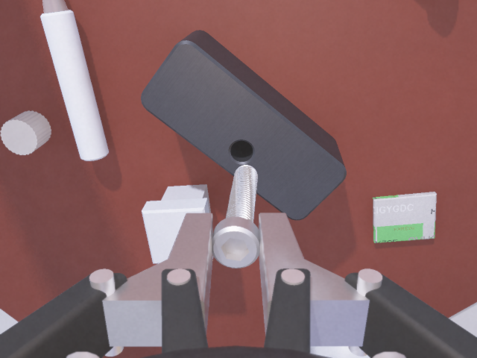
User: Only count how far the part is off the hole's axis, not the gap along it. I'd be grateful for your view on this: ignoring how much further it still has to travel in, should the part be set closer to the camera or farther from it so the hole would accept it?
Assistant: farther
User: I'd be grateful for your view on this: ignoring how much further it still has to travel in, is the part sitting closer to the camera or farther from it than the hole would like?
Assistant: closer
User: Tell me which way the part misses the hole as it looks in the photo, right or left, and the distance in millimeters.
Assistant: Right, 3.2 millimeters
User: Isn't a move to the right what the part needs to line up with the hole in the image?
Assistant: No
